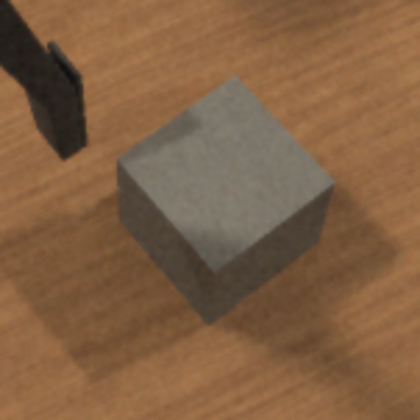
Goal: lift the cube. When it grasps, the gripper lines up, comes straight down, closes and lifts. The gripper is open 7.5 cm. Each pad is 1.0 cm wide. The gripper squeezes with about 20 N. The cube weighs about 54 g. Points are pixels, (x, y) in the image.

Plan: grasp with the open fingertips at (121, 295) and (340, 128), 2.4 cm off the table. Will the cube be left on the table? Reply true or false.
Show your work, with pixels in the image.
Way in: clear.
The fingers overlap it by 1.5 cm from their tips.
Width at the pads: 3.8 cm
Once gripped, the pads press on it head-on.
Weight: about 54 g
Center of mass: (221, 202), 0.5 cm horizontally from the middle of where it's gripped
The pads can hold that.
Answer: false
